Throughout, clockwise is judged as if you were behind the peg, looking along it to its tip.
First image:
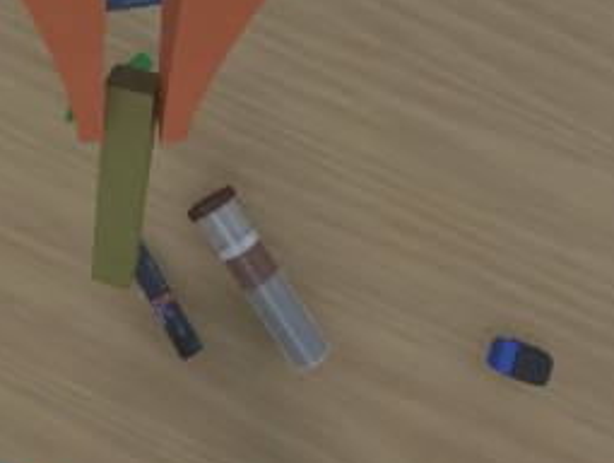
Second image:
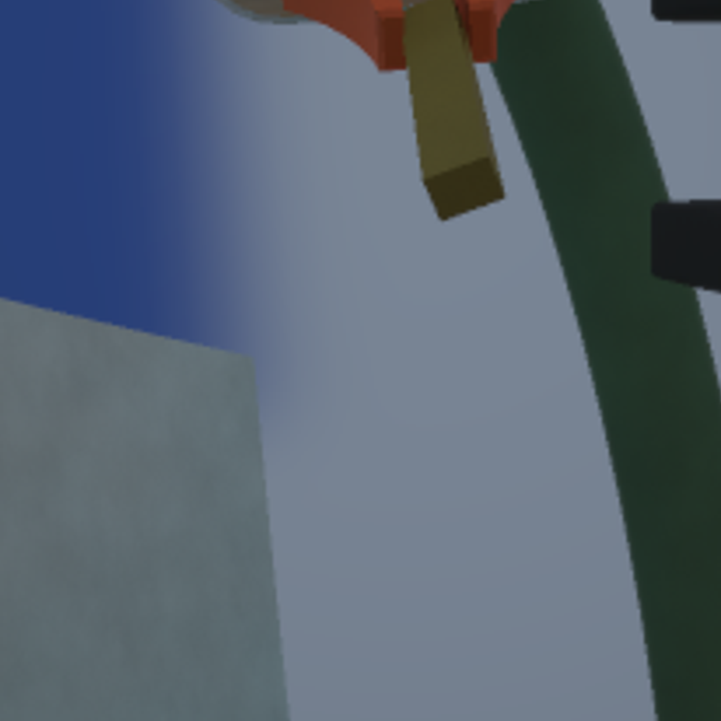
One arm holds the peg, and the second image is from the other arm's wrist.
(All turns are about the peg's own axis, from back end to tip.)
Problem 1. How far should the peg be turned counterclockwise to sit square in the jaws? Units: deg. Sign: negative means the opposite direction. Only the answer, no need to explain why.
18.1

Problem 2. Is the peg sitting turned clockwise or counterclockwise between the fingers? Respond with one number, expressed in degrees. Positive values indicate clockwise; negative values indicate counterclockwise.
18.1
